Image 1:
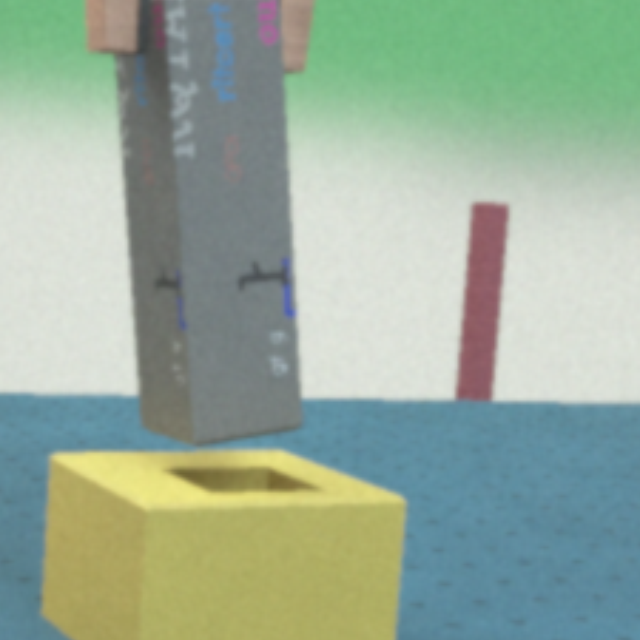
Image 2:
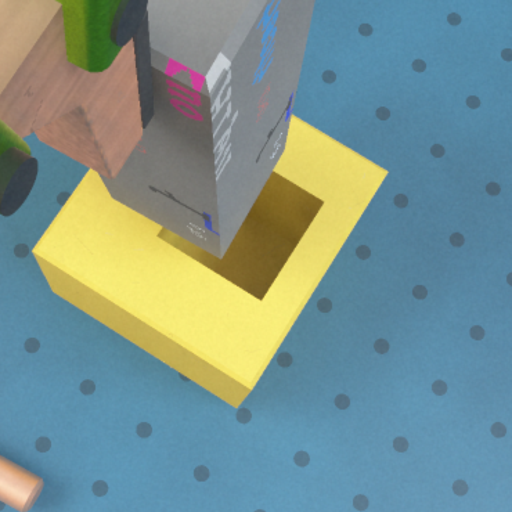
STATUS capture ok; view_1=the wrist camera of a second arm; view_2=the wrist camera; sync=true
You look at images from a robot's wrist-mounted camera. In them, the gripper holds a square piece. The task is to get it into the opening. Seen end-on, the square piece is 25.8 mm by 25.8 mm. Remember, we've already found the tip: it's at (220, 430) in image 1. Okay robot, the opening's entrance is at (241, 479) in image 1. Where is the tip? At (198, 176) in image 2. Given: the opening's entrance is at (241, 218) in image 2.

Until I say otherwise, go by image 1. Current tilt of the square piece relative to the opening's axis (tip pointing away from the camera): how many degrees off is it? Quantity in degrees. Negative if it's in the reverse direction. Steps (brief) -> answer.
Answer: If it were straight, the square piece would be seen about 81° from end-on
It's seen about 79° from end-on
Its top leans 81 - 79 = 2° towards the camera, so its tip points away from the camera
=> 2
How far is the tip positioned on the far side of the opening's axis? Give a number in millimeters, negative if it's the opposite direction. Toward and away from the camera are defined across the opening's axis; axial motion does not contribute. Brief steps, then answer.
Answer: Image 1: tip at (220, 430), opening at (241, 479)
Image 2: tip at (198, 176), opening at (241, 218)
Let g be the gap along the axis, d the offset away from image 1's camera, and s the offset to the right in image 1
s ≈ -5.0 mm
In image 1 it looks 10.2 mm out along the axis: 0.98 g + 0.18 d = 10.2
In image 2 it looks -10.9 mm across the axis (right is positive): -0.73 d + 0.68 s = -10.9
Solving: g = 8.5 mm, d = 10.3 mm
=> 10.3
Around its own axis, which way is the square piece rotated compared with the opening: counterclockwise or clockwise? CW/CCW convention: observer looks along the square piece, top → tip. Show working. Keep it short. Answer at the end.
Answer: Across its tip, its midline runs from (171, 438) to (268, 422)
Matched to the opening, that would run from (170, 438) to (269, 422)
So it's rolled about 2° counterclockwise
=> counterclockwise
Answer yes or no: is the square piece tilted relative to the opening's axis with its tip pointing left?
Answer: no
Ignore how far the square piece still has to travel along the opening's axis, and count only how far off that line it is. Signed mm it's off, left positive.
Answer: 5.0 mm
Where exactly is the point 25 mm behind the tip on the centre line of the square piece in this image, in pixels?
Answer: (213, 314)
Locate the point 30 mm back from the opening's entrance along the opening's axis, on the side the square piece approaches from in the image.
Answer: (251, 336)
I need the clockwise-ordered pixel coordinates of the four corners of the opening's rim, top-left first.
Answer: (158, 468), (268, 466), (327, 490), (210, 493)
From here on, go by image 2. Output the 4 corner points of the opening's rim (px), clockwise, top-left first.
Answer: (221, 139), (324, 201), (261, 301), (156, 236)
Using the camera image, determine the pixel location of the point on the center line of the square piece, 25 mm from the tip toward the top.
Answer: (192, 136)
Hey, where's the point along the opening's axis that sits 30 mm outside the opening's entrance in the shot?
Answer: (257, 163)
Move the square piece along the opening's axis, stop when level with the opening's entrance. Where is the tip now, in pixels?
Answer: (196, 191)
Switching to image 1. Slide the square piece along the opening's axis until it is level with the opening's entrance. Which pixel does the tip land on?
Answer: (218, 469)
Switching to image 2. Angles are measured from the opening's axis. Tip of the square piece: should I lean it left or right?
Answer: Left.
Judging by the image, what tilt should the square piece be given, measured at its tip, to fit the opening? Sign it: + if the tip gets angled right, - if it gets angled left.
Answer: -4°
